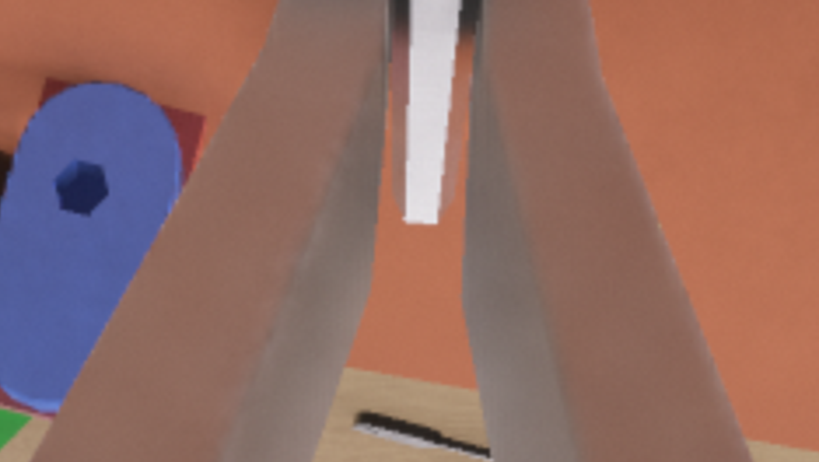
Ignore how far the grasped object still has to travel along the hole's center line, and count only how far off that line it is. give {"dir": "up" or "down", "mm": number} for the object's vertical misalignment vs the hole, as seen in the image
{"dir": "down", "mm": 7.0}
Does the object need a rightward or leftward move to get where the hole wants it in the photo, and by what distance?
Leftward, 36.3 mm
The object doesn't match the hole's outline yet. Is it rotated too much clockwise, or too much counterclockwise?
It's rotated too much counterclockwise.
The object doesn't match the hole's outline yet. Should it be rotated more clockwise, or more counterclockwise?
It should be rotated more clockwise.
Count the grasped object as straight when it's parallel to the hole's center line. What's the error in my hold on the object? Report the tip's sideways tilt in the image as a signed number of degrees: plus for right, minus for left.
3°
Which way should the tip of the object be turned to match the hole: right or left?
Left
